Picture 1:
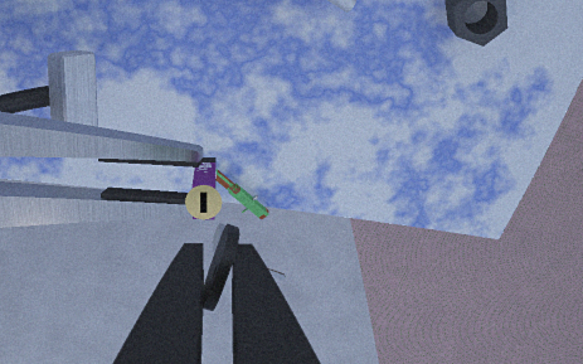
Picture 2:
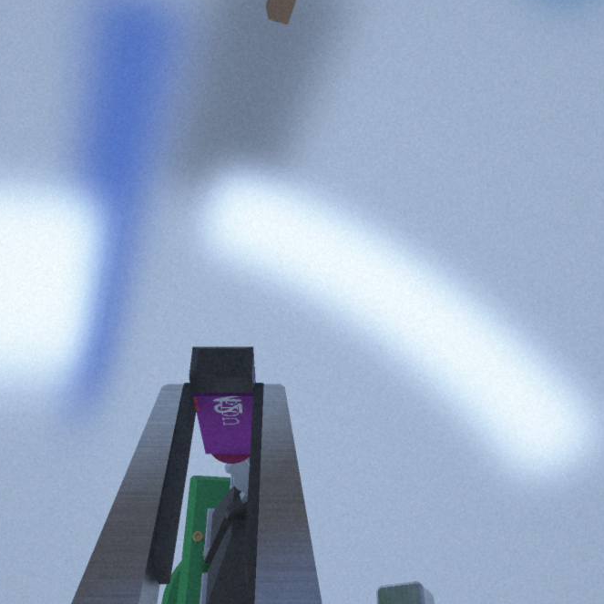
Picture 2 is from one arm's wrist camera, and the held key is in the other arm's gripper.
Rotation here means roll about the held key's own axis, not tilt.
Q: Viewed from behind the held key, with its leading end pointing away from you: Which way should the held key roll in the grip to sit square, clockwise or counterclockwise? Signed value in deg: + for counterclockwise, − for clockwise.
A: 19
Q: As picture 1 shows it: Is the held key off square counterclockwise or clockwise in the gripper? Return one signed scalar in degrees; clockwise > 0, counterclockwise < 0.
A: 19
